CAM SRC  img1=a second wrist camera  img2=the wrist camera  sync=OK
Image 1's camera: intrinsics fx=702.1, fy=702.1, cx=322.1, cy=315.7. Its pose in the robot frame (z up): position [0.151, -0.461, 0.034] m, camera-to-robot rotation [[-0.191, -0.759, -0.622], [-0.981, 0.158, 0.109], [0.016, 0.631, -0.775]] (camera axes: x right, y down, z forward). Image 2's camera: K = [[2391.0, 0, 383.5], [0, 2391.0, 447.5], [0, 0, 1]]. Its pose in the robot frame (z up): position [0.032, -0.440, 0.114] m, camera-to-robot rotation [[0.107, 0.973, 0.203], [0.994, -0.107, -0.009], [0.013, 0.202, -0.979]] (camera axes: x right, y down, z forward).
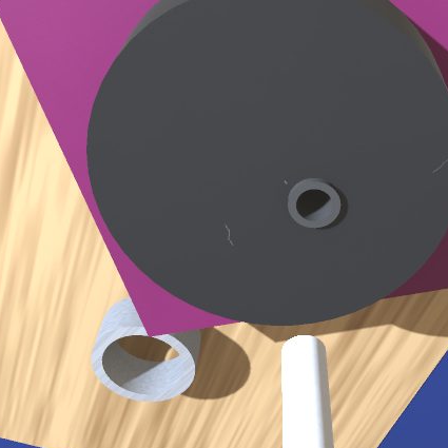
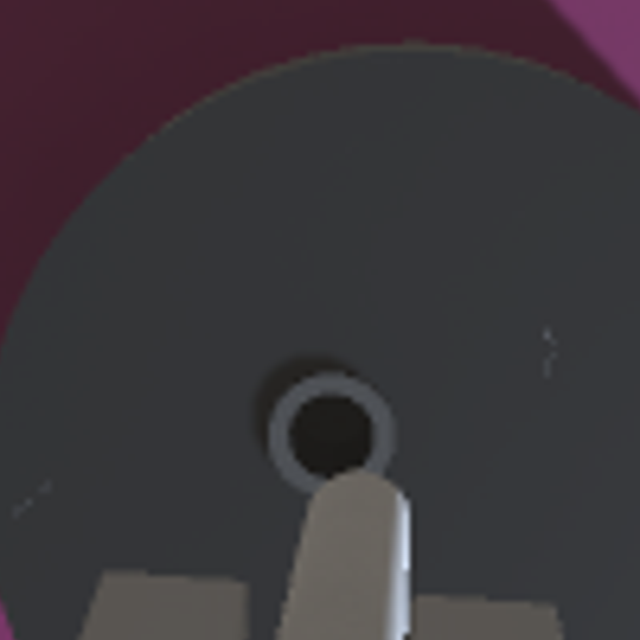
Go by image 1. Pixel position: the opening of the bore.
(314, 205)
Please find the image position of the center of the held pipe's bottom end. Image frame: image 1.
(303, 351)
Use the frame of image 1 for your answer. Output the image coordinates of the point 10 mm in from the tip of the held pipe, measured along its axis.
(305, 393)
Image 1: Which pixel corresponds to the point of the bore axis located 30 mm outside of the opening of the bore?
(315, 288)
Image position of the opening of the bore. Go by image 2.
(331, 436)
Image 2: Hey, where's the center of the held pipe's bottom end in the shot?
(358, 521)
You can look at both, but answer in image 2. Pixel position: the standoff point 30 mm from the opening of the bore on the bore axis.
(328, 511)
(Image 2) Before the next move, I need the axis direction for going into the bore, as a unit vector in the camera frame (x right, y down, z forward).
[-0.01, -0.20, 0.98]
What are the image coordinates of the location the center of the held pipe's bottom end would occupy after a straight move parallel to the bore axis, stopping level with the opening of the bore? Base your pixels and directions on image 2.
(357, 408)
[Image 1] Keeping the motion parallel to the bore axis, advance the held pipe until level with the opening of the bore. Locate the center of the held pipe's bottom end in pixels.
(304, 216)
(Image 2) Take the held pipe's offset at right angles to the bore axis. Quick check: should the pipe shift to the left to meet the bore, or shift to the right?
It should shift to the left.
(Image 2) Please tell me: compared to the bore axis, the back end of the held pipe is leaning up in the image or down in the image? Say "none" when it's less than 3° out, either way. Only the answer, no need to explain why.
none
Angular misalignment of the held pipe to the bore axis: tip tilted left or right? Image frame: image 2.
Right
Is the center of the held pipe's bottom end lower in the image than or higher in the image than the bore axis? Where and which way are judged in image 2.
Higher
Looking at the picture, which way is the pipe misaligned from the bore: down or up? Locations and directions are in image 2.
Up
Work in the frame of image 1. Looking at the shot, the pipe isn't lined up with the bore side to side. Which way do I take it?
Right
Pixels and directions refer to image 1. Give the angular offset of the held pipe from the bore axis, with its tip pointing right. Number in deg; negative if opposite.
-2
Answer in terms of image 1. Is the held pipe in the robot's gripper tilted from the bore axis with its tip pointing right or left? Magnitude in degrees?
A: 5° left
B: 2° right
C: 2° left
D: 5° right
C
